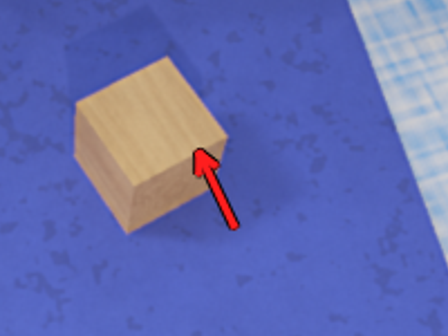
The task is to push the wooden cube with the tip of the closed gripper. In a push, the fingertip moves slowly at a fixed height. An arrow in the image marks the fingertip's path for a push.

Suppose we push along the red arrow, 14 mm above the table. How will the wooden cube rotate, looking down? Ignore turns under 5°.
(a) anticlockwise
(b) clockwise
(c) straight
a

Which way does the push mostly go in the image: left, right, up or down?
up

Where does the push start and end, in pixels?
From (234, 226) to (199, 153)
